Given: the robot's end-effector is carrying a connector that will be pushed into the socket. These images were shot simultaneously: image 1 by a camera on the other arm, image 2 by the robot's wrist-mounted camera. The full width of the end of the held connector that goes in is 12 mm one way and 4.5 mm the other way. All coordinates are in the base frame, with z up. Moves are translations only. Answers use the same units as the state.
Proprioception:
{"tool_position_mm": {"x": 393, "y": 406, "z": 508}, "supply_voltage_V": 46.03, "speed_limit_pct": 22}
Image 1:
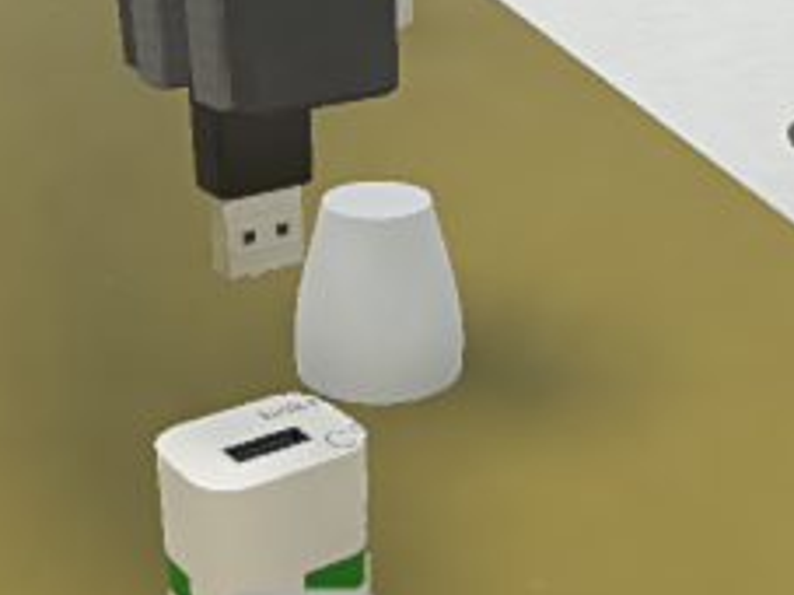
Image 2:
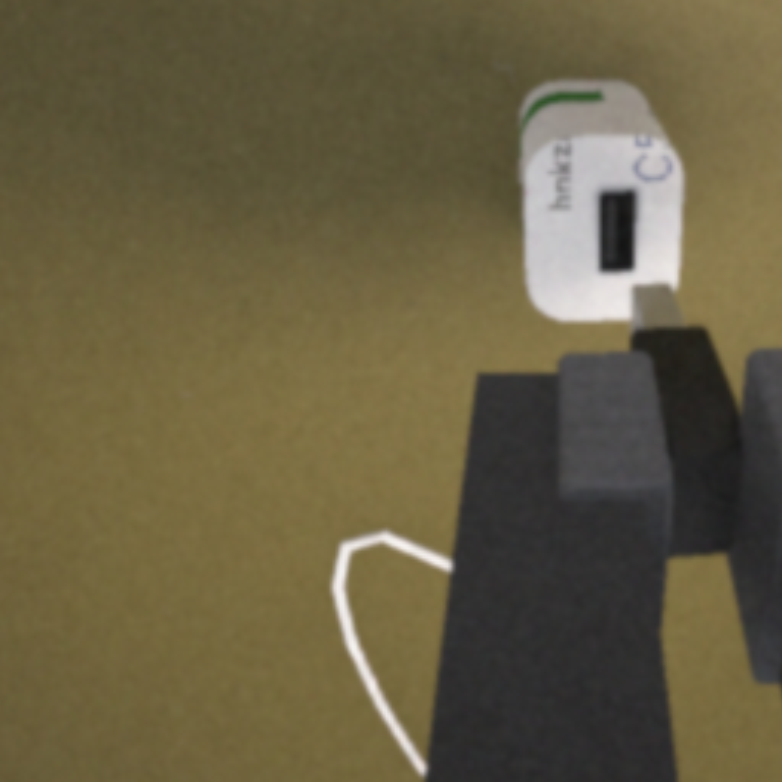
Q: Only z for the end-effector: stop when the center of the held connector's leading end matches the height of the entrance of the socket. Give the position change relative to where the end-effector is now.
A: {"x": 0, "y": 0, "z": -28}

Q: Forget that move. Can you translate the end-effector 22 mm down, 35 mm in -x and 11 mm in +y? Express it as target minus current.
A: {"x": -35, "y": 11, "z": -22}

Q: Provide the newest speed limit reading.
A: 22%
